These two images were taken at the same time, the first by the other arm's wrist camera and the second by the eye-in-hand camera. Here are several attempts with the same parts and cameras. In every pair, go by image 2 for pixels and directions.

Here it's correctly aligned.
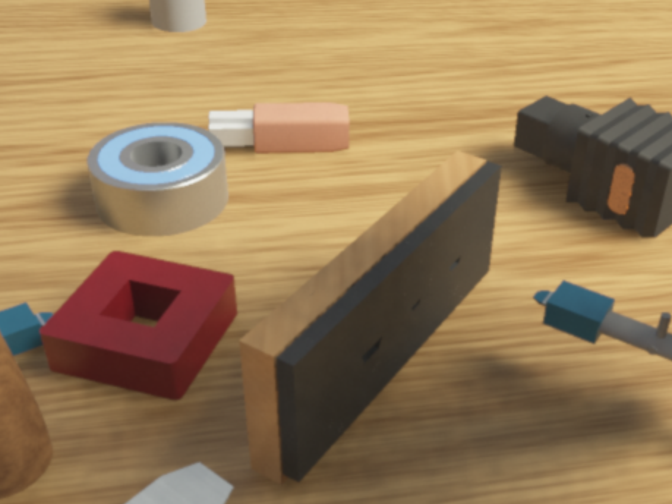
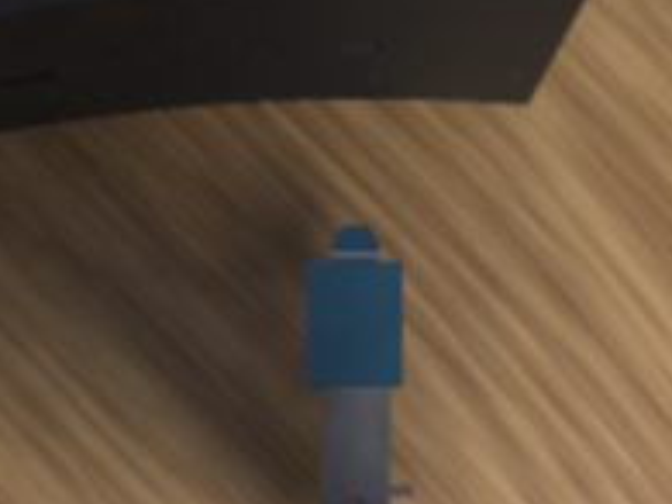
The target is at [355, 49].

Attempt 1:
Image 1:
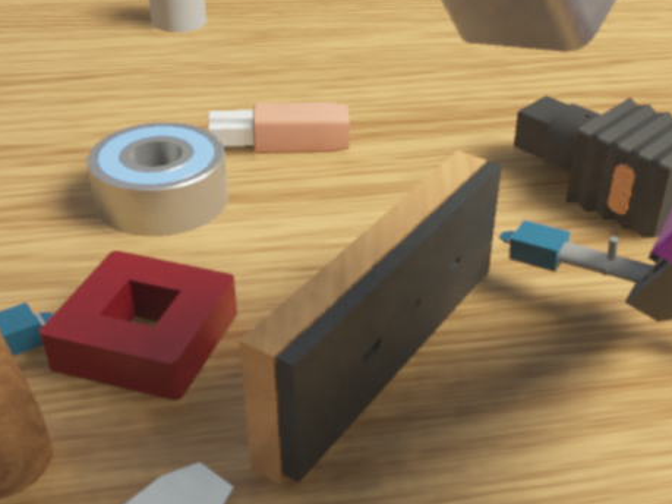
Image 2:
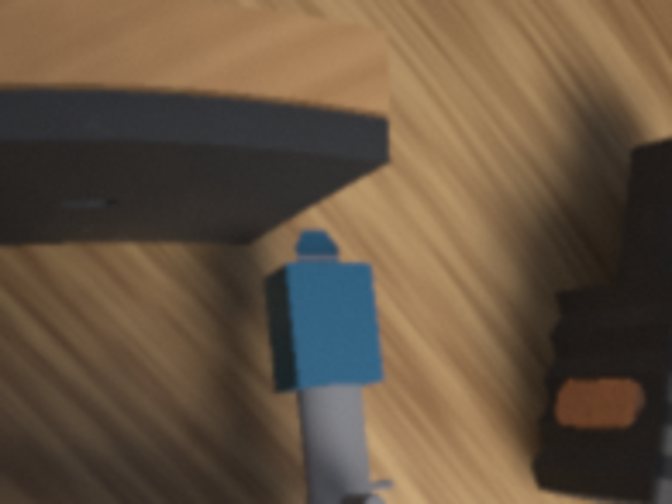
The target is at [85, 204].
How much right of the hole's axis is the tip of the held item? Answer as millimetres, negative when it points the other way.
23.6
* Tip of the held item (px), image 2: [312, 230]
